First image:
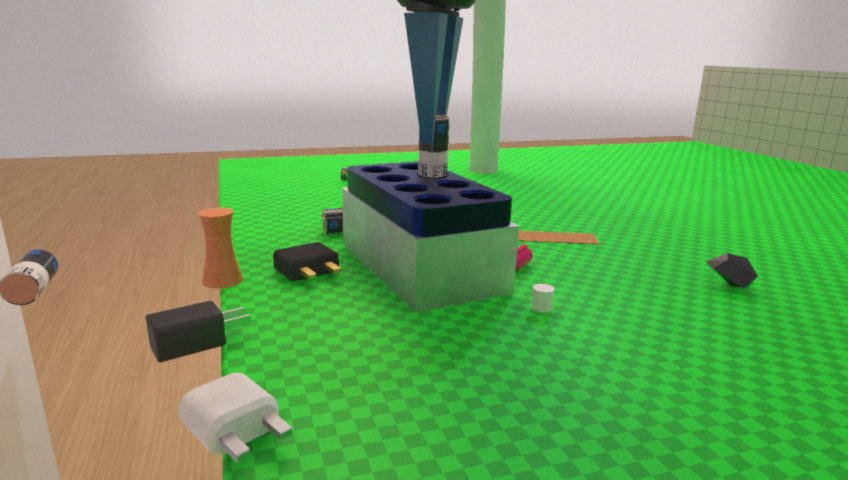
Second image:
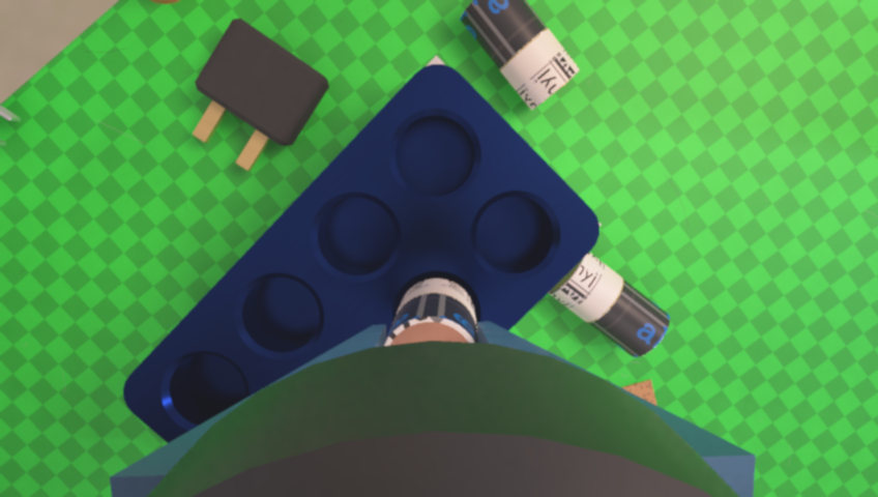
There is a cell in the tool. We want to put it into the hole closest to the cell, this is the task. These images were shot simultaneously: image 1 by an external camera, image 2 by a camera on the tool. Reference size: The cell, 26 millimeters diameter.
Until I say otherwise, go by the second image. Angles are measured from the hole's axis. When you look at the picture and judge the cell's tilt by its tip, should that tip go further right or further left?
The tip should go further left.
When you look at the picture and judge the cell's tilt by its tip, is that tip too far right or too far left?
The tip is too far right.
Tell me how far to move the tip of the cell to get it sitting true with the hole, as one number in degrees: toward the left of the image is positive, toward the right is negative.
2.8°
